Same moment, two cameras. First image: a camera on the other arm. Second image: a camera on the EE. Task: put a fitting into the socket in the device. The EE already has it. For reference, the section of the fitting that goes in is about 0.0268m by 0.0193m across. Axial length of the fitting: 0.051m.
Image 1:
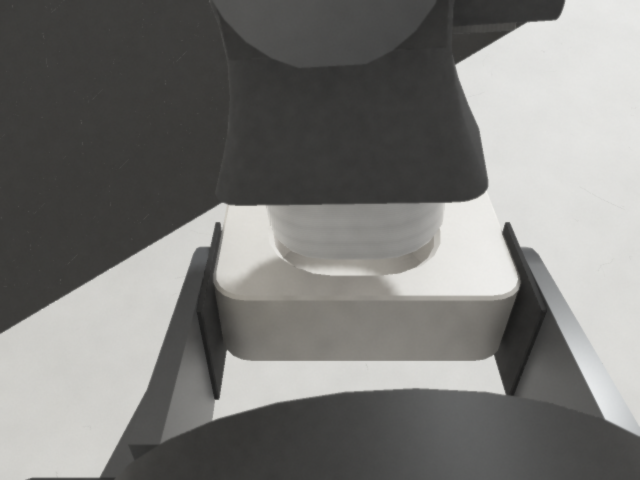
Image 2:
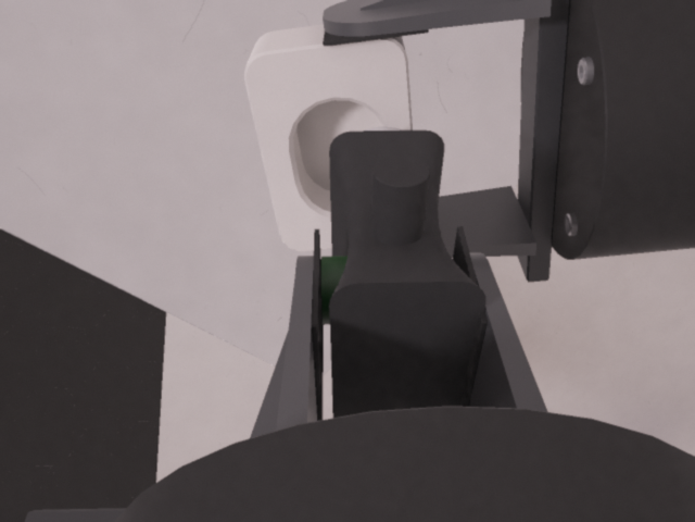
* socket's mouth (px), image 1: (353, 229)
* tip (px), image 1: (356, 218)
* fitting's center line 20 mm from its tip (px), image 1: (345, 102)
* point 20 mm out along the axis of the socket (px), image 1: (359, 130)
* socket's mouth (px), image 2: (342, 162)
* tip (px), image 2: (380, 179)
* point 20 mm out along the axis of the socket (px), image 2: (341, 207)
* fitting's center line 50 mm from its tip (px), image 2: (401, 365)
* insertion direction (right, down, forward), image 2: [0.01, -0.57, 0.82]
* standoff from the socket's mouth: 9.3 mm
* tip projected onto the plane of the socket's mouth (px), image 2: (378, 160)
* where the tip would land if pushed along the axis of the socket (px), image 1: (353, 261)
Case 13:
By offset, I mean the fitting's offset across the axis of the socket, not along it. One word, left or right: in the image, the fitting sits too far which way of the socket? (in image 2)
right
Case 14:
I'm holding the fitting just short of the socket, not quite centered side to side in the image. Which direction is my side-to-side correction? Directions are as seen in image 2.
Leftward.
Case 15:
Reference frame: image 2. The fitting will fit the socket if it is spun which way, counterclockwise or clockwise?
counterclockwise
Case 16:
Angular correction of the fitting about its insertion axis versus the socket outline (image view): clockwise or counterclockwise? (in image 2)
counterclockwise
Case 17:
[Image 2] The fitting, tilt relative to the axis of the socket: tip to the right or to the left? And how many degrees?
left, 1°
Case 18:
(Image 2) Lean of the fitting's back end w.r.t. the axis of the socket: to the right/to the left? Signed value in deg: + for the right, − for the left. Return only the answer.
+1
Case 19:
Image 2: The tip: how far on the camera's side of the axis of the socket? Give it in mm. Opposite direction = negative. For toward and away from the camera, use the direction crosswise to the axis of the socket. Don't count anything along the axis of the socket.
+0.1
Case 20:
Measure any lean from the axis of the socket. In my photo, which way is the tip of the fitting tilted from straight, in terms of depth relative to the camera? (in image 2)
Toward the camera
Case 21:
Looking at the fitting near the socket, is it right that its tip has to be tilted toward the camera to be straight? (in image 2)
No
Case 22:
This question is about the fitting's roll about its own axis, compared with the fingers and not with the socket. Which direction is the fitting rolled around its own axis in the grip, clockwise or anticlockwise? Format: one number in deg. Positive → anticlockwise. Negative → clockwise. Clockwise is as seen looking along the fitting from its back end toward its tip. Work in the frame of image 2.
0
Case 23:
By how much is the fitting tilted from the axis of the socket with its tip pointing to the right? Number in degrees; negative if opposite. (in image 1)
+7
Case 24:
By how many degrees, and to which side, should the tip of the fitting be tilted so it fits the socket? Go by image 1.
7° to the left
